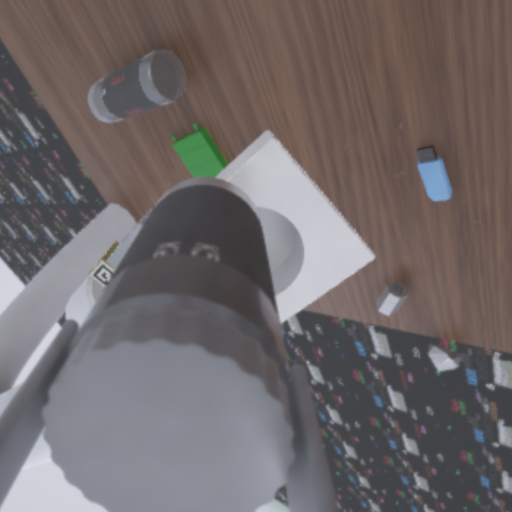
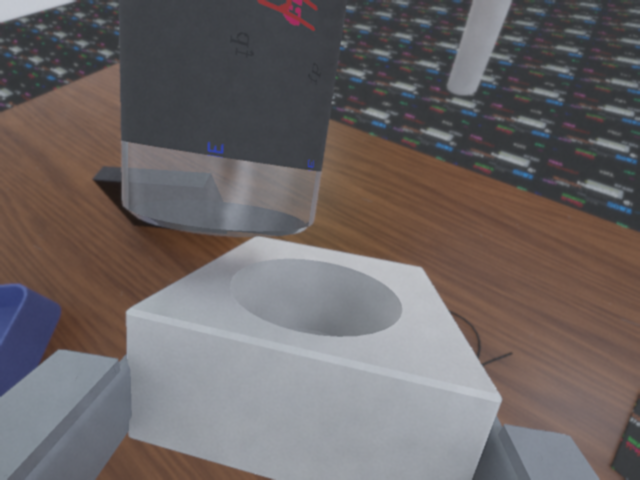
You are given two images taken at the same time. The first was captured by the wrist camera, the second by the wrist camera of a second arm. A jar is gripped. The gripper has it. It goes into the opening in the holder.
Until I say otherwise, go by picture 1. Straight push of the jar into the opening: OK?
Not yet. Move the jar 23.0 mm right and 19.5 mm to the far side. Then slide it straight in.
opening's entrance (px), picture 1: [251, 256]
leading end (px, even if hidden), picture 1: [205, 231]
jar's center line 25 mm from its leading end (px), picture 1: [201, 251]
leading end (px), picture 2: [227, 215]
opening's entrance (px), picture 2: [317, 287]
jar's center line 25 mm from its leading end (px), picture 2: [234, 127]
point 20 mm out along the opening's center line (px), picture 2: [327, 225]
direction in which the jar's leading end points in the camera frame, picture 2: [-0.15, 0.96, 0.24]
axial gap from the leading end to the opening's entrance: 18.5 mm
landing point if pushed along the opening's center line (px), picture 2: [223, 272]
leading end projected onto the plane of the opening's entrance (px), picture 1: [207, 219]
